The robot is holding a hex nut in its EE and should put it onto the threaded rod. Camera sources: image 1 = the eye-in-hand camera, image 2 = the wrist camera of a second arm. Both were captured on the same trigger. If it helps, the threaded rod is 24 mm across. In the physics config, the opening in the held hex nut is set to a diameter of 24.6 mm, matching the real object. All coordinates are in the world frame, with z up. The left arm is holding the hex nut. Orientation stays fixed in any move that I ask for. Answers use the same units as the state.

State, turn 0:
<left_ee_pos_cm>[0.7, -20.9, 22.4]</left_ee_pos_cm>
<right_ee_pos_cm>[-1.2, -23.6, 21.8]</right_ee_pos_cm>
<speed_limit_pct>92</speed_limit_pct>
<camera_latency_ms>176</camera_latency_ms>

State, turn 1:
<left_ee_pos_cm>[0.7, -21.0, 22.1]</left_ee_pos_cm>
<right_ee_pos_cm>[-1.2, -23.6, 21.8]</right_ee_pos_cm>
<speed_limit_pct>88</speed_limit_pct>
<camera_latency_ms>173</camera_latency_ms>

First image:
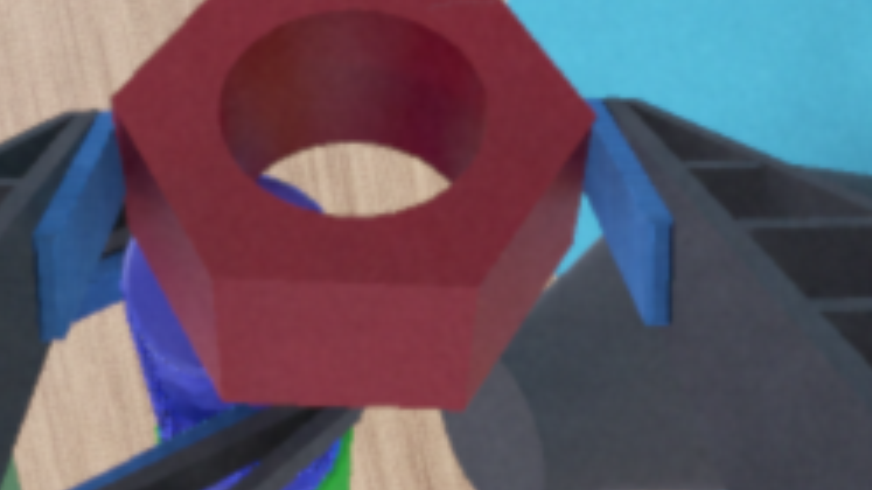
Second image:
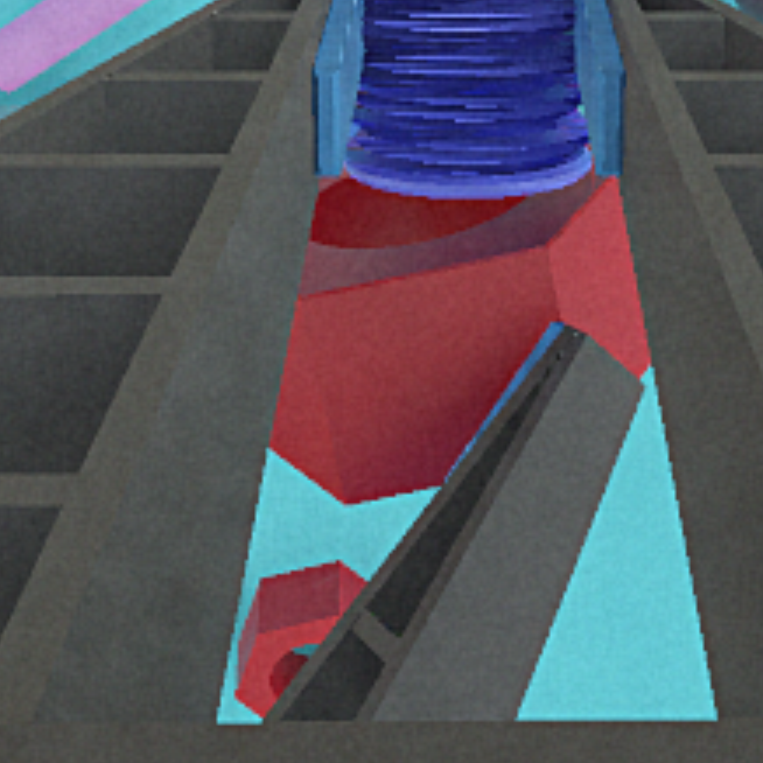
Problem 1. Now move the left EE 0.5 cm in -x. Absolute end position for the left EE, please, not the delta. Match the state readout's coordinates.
[0.2, -21.0, 22.1]
